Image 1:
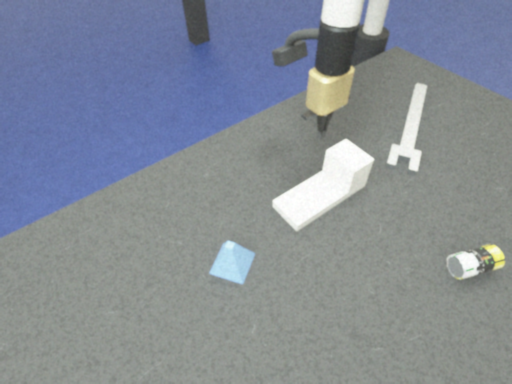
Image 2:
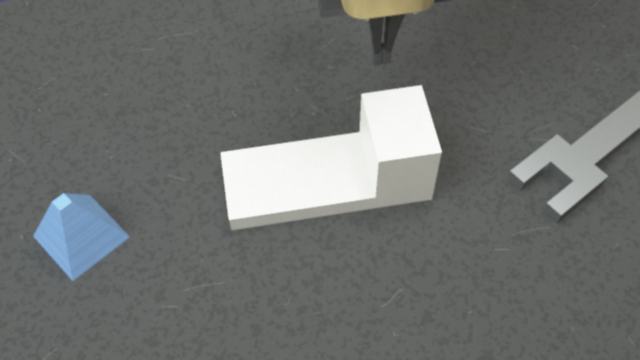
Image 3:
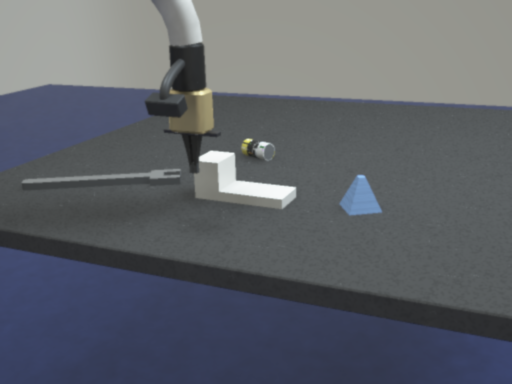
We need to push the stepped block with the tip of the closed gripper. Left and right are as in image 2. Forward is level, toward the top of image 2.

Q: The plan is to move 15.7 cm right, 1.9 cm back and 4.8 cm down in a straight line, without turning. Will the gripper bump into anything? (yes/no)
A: no
